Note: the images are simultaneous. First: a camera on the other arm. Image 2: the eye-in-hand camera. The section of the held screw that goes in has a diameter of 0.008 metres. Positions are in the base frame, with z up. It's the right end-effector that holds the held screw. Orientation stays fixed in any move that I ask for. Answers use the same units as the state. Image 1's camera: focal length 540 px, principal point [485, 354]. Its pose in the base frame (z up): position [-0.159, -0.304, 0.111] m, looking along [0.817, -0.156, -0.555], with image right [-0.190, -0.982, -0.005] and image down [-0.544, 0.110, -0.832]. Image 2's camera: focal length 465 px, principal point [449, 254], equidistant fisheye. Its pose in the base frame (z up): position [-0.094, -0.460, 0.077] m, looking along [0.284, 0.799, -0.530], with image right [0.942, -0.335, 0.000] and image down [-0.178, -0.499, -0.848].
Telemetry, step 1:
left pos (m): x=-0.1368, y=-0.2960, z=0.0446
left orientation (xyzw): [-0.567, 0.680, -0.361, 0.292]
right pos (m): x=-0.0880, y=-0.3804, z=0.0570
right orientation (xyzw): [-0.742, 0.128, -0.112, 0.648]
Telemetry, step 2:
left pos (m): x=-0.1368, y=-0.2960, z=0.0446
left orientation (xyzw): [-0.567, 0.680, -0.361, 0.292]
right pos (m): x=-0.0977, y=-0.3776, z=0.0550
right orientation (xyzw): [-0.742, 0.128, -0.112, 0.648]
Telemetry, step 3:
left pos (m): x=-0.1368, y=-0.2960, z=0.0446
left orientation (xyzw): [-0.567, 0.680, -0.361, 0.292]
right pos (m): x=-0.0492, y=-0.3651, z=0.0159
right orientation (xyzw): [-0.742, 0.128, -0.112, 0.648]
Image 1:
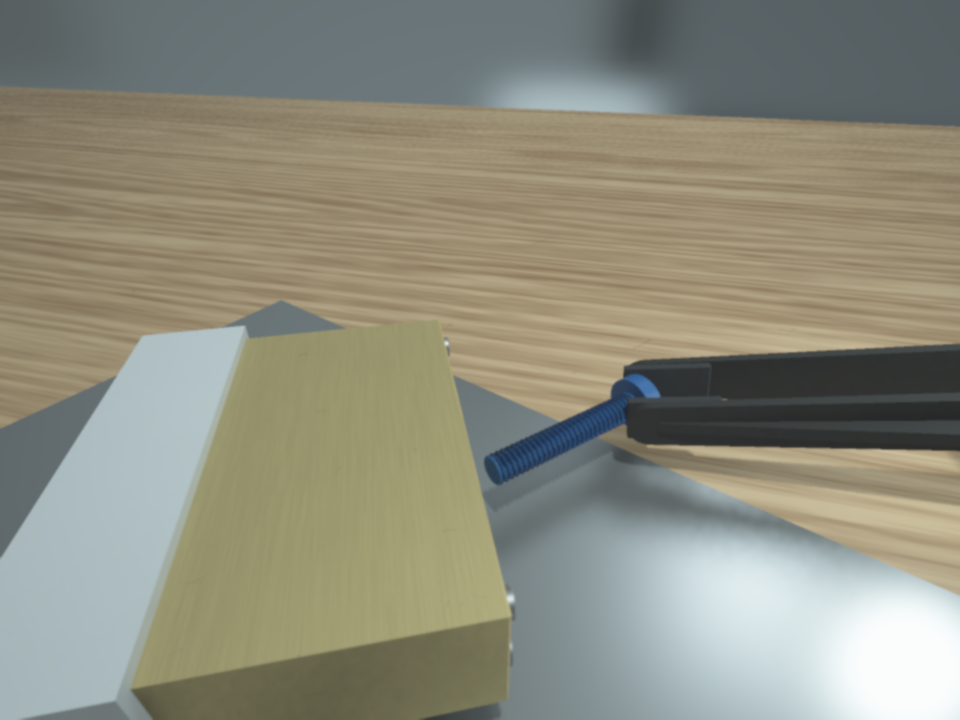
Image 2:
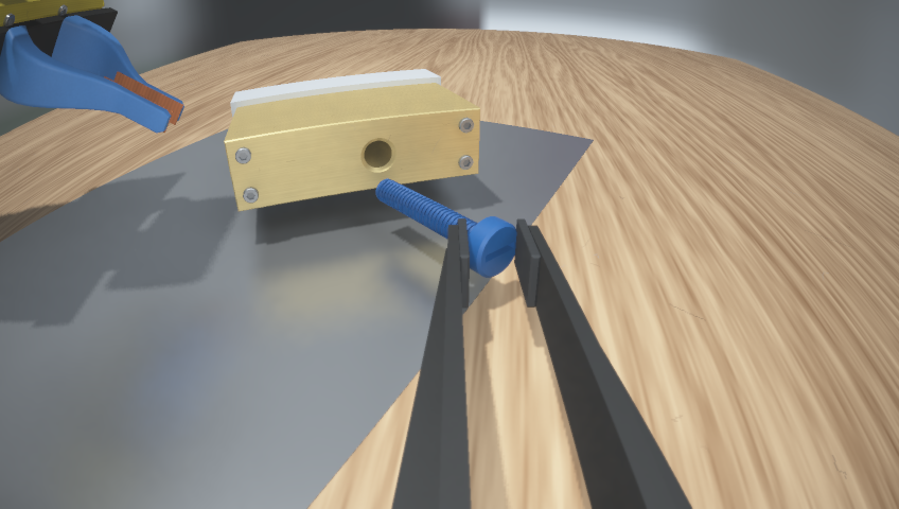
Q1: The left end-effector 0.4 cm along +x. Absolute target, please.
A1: x=-0.1328, y=-0.2960, z=0.0446

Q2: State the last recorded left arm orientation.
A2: [-0.567, 0.680, -0.361, 0.292]
